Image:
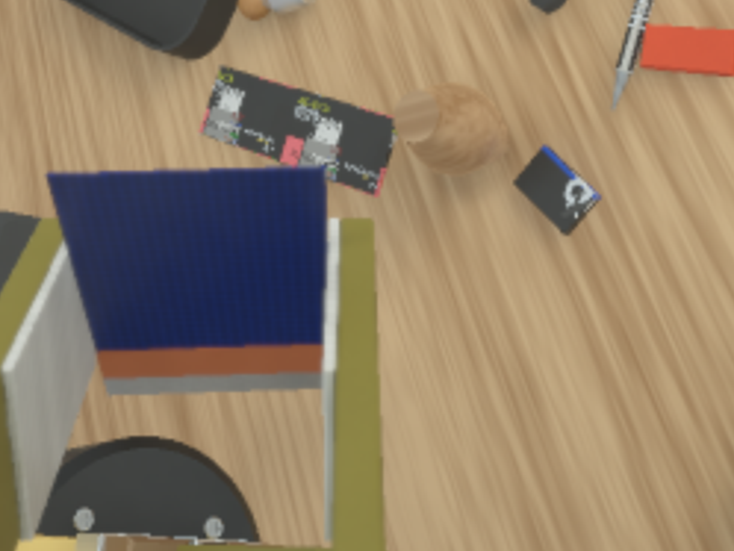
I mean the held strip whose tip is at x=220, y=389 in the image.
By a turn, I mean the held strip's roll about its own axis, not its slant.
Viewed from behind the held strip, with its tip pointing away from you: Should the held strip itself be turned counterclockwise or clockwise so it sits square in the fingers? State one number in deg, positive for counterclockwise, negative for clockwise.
-2
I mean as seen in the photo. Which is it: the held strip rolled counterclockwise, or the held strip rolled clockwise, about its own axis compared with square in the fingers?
counterclockwise
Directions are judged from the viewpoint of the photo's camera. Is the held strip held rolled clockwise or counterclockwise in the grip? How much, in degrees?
2 deg counterclockwise
